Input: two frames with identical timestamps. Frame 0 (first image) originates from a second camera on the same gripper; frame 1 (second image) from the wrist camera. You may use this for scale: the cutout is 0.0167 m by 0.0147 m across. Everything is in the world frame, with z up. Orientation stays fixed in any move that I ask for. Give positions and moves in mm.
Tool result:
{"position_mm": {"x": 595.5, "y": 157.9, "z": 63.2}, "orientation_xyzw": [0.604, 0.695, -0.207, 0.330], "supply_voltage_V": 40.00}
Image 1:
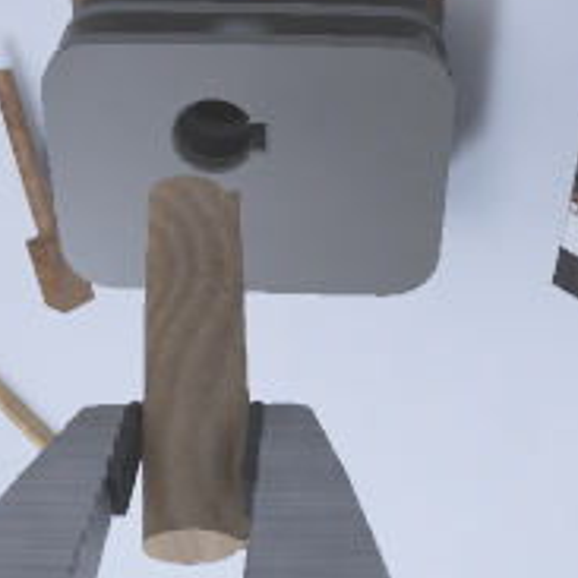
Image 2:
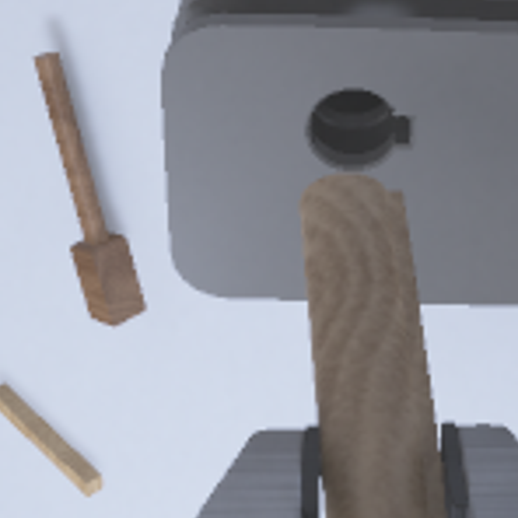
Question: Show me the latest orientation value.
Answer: [0.604, 0.695, -0.207, 0.330]
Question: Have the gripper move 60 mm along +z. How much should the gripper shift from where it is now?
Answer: {"x": 0.0, "y": 0.0, "z": 60.0}
